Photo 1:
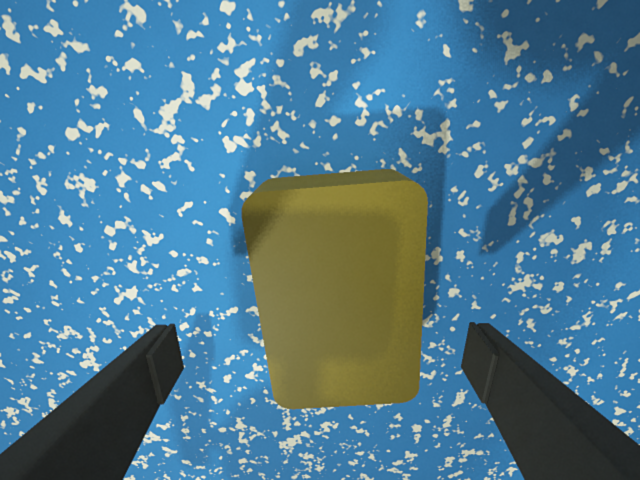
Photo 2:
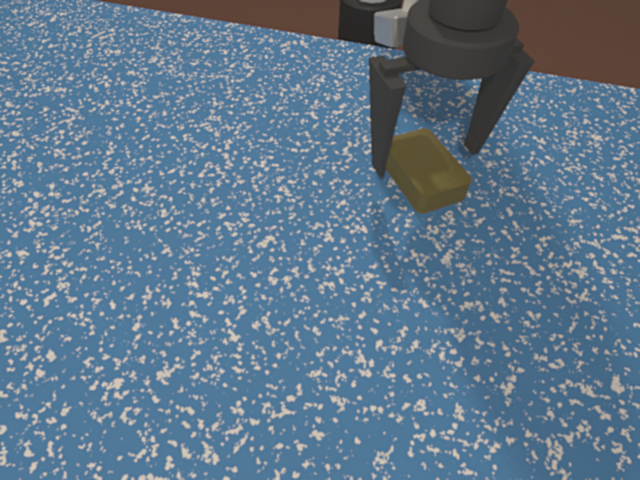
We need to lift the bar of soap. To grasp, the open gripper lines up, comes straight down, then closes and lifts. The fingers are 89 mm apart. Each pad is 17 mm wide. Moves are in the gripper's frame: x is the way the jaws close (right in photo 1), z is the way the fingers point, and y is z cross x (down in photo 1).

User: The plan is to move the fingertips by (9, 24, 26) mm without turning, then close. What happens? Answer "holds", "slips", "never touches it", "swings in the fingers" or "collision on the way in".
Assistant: holds

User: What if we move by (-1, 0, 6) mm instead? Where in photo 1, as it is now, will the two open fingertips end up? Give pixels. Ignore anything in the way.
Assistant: (184, 333) and (452, 332)

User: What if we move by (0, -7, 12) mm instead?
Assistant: (191, 307) and (452, 306)
